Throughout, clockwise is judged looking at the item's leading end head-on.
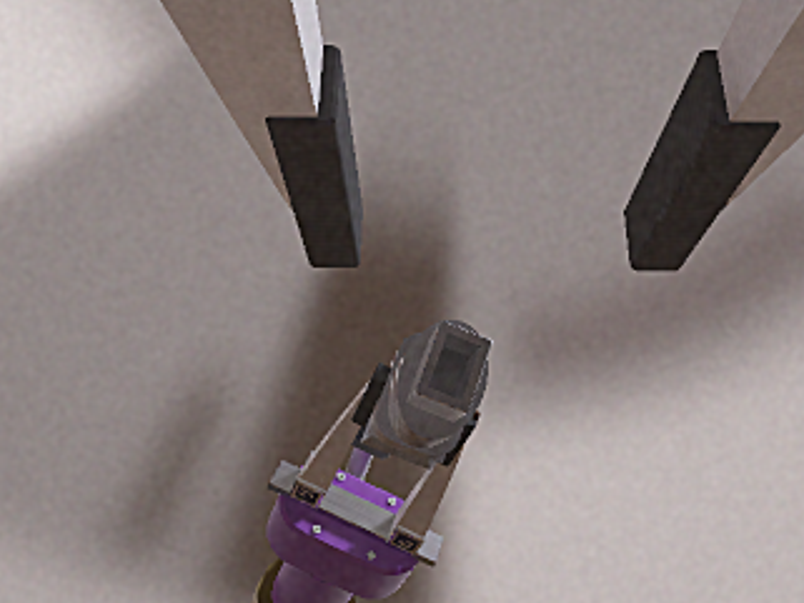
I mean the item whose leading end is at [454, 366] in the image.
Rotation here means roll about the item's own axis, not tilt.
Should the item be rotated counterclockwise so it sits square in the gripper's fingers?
No
